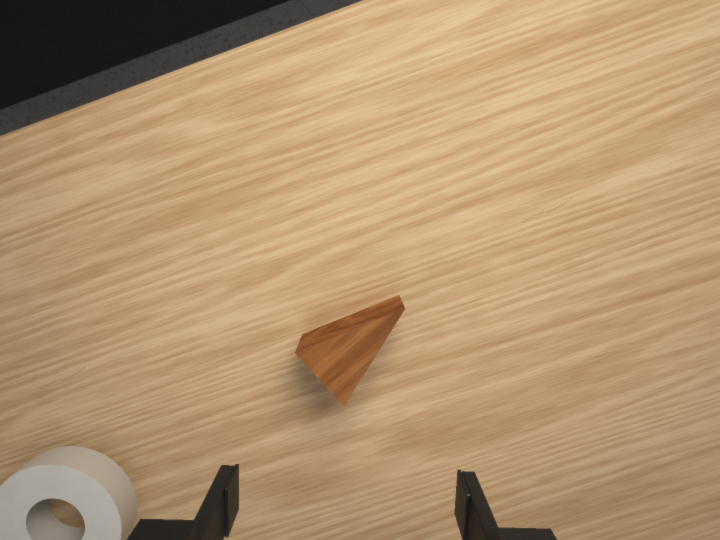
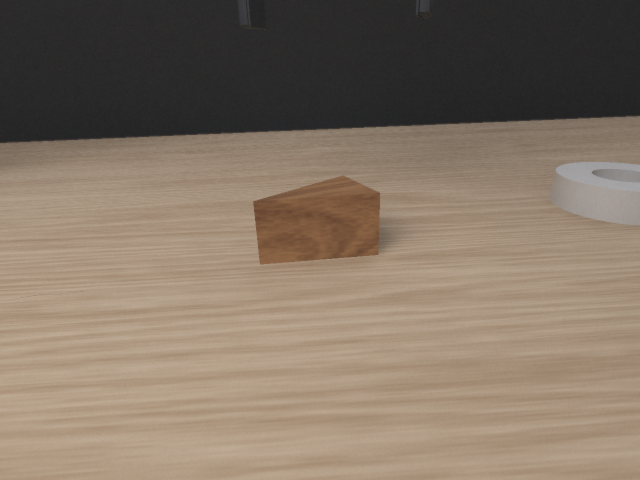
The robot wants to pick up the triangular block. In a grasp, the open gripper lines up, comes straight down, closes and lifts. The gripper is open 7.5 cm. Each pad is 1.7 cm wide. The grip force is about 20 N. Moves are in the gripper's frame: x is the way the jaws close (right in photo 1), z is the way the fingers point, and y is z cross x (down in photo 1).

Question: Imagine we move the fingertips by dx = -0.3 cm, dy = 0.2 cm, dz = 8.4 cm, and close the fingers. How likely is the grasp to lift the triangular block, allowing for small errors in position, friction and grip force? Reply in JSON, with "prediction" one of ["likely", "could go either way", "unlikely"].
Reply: {"prediction": "could go either way"}
